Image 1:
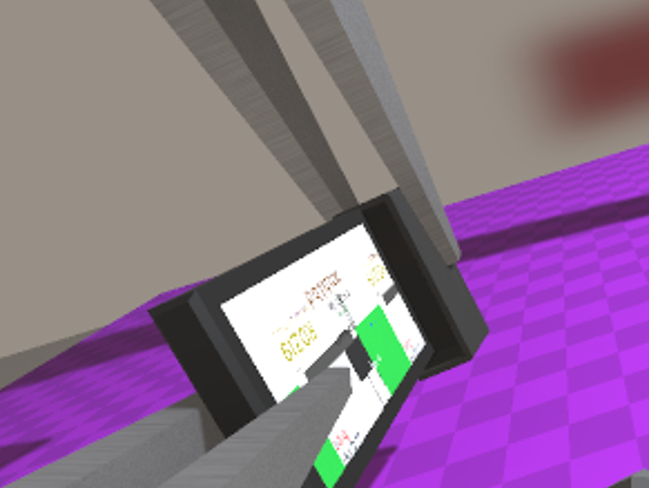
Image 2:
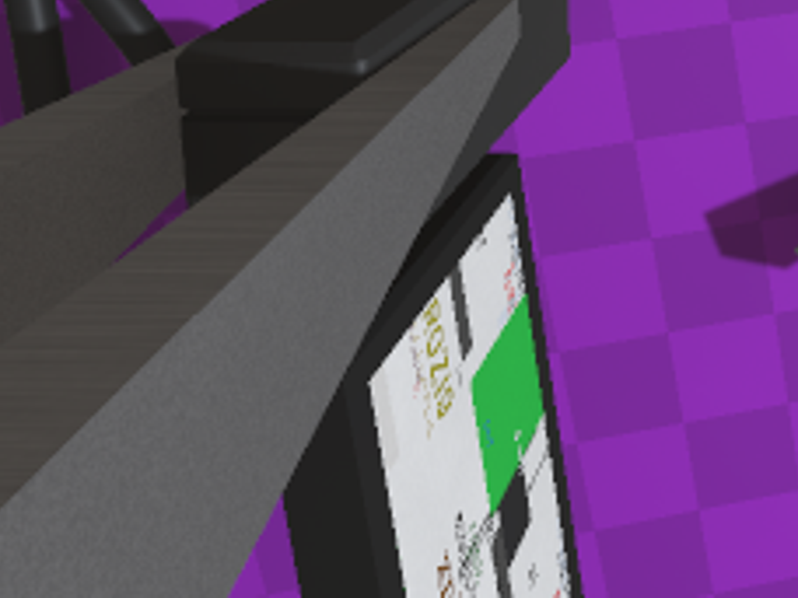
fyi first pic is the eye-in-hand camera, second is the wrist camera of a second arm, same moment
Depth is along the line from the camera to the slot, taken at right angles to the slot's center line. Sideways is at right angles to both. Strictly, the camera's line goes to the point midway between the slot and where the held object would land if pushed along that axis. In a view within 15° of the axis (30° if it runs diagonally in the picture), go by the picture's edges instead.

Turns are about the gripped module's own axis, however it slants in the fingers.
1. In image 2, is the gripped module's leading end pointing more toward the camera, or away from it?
toward
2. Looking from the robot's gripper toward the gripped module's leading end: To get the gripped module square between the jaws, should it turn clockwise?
yes
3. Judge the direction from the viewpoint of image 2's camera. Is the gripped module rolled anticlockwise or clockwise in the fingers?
clockwise
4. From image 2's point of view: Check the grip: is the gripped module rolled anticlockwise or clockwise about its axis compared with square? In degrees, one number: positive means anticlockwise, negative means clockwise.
-23
